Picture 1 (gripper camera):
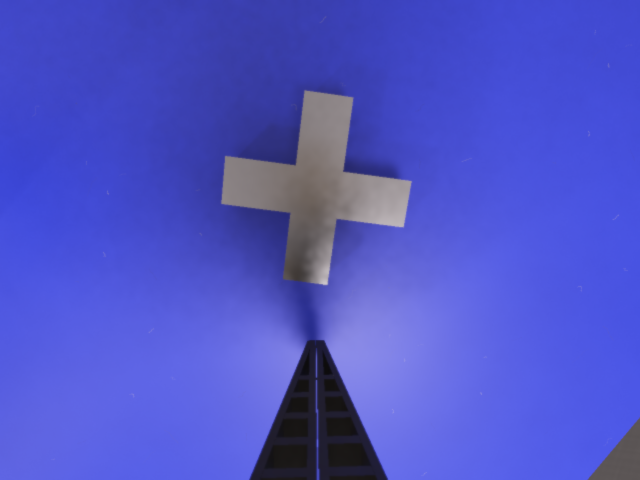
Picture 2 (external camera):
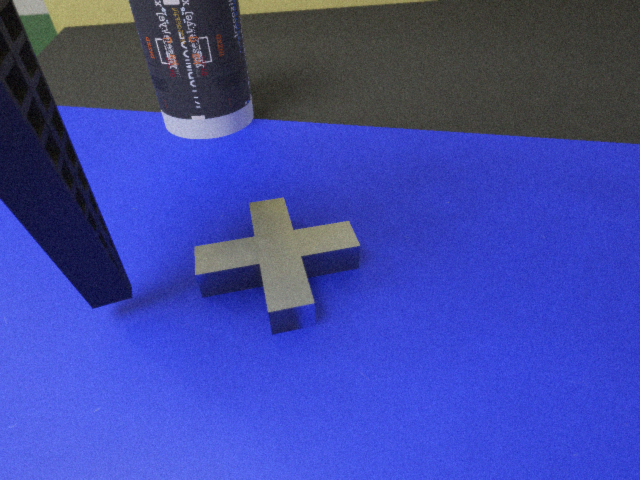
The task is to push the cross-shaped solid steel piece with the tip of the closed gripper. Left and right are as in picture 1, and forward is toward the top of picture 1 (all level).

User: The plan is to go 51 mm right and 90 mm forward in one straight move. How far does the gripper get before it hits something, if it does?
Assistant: About 58 mm
